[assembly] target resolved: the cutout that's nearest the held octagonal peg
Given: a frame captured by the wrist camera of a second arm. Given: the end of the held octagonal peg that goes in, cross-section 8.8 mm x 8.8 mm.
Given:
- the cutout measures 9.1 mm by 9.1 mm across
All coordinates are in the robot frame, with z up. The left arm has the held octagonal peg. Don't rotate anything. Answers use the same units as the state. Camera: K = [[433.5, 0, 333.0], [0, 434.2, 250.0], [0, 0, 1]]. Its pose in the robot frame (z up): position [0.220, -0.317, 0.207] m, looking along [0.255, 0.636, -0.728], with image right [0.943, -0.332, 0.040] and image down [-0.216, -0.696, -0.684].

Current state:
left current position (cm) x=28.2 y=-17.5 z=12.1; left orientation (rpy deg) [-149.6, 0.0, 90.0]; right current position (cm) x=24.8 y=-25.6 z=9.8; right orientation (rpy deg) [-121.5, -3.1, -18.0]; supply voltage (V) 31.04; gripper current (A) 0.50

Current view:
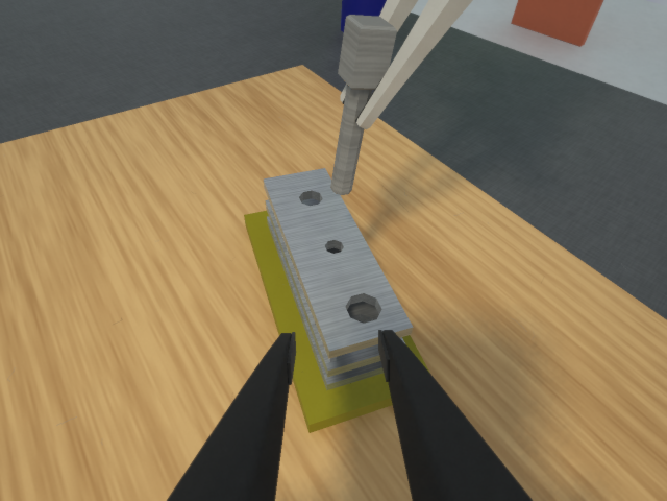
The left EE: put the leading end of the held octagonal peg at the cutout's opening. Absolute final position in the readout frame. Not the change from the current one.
x=28.2 y=-17.1 z=8.1
